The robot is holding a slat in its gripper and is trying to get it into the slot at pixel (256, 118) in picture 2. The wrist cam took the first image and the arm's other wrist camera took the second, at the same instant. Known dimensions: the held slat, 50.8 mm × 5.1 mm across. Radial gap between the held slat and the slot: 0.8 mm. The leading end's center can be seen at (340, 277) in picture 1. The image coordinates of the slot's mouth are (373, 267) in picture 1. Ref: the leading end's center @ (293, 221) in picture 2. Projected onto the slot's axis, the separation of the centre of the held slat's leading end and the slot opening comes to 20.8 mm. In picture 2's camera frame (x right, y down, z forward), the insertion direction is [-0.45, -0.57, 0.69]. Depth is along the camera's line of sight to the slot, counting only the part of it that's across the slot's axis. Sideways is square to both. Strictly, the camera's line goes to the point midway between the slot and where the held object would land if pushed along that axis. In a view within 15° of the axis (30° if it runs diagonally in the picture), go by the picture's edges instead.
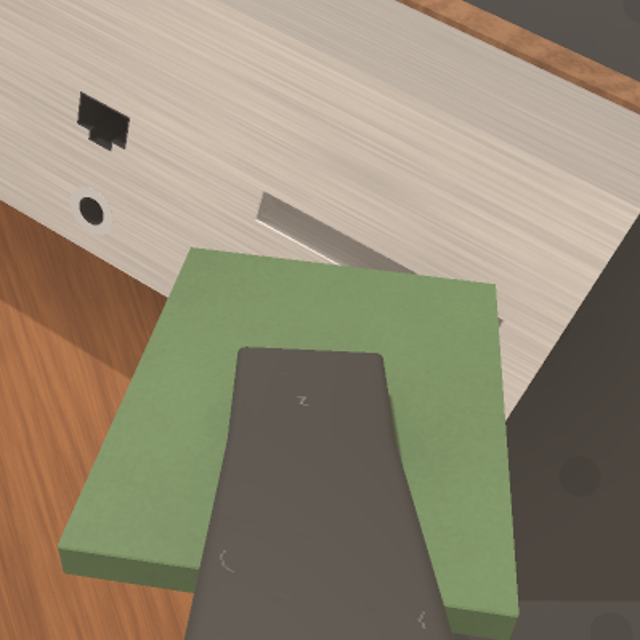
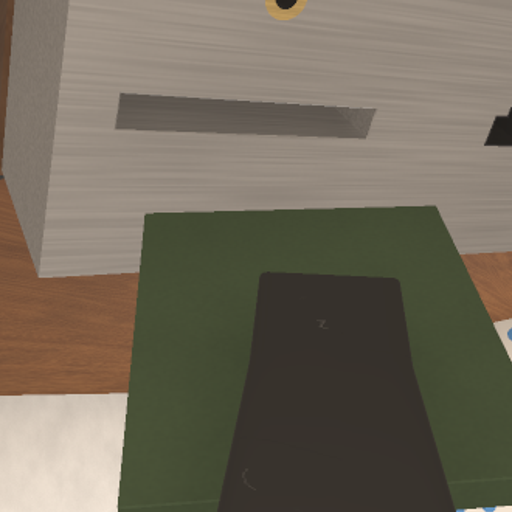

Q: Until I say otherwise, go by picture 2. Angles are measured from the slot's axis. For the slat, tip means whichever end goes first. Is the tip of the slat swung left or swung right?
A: It's swung right.
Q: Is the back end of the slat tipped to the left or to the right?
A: left
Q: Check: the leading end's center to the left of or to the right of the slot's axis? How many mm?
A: left, 6.5 mm
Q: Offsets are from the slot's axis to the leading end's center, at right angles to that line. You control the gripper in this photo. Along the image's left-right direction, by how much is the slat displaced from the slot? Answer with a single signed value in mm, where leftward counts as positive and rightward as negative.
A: +6.5 mm
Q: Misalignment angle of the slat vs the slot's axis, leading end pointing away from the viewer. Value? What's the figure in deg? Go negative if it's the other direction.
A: 14.2
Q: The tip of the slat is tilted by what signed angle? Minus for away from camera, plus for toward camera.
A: -14.2°
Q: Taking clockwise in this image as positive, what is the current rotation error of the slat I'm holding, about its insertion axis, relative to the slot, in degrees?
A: -12.8°
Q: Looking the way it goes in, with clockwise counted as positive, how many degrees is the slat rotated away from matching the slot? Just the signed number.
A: -12.8
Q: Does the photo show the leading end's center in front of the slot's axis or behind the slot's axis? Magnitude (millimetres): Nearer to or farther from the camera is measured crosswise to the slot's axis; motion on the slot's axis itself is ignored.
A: behind, 6.9 mm
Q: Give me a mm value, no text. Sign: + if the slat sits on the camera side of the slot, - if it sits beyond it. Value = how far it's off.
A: -6.9
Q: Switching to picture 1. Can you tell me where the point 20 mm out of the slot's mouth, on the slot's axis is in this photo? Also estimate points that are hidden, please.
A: (329, 317)
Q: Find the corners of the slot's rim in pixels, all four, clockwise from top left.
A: (263, 191), (502, 320), (487, 346), (255, 219)
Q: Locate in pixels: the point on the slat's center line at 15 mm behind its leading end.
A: (329, 333)
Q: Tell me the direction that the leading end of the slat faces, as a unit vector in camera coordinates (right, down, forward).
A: [0.14, -0.62, 0.78]
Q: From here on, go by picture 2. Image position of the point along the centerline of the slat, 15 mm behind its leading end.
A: (303, 270)
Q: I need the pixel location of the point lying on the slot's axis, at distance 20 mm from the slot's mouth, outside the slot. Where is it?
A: (302, 172)
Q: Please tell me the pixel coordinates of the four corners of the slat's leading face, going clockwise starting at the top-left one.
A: (144, 212), (435, 205), (432, 229), (147, 237)
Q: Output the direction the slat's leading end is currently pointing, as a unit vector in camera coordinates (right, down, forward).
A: [-0.14, -0.55, 0.82]
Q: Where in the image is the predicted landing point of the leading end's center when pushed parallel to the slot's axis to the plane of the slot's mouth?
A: (248, 163)
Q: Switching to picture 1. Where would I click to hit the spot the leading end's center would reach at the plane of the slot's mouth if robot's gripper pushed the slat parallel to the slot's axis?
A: (386, 227)
